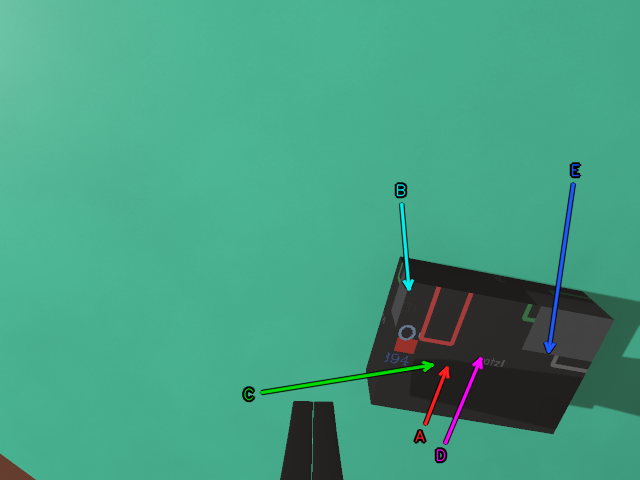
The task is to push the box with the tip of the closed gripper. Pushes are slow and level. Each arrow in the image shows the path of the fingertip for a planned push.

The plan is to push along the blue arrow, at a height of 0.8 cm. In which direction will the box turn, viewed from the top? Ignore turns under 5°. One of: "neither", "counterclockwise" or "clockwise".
clockwise
